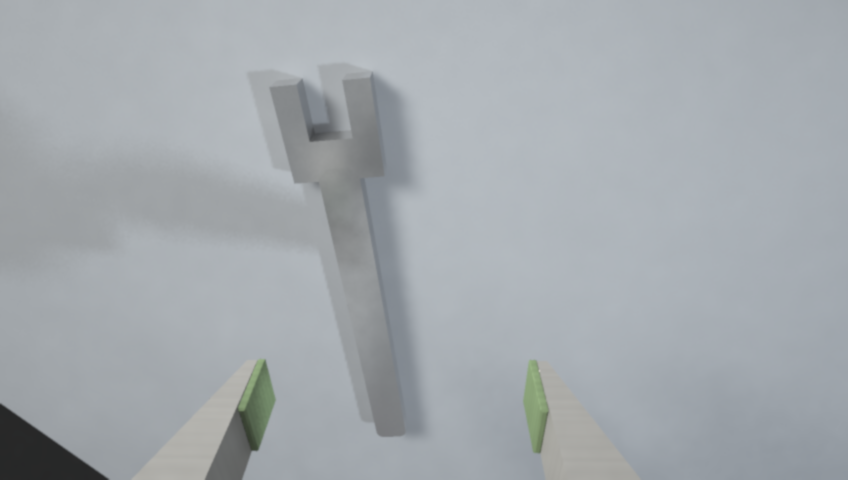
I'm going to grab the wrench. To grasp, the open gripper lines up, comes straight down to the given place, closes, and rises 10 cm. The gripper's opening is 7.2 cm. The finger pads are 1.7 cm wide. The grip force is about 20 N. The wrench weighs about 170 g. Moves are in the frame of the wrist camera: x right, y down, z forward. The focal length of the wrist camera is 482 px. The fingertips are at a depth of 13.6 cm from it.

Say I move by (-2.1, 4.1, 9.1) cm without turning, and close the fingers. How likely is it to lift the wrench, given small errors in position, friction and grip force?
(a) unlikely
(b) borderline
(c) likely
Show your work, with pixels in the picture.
Open fingertips: (288, 410) and (440, 411)
Their height above the table: 0.5 cm
Way in: clear.
The fingers overlap it by 0.3 cm from their tips.
Width at the pads: 1.3 cm
Once gripped, the pads press on it head-on.
Weight: about 170 g
Center of mass: (362, 278), 7.7 cm horizontally from the middle of where it's gripped
The pads can hold that.
Answer: c
